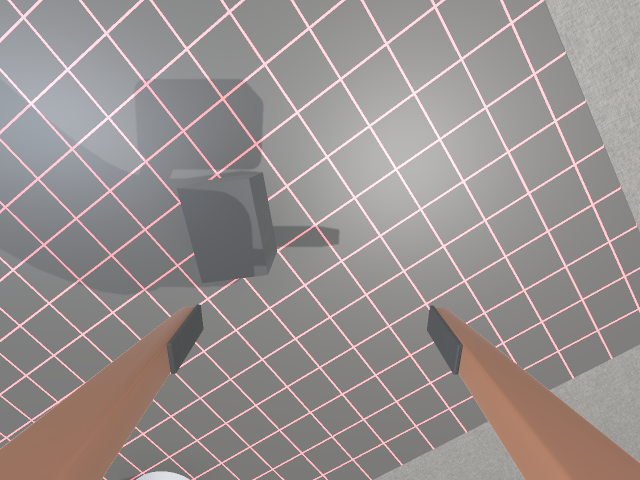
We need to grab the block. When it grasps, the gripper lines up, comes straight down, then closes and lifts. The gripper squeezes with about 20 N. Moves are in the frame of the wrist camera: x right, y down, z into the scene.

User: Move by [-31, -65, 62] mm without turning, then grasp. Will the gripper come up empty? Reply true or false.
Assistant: true
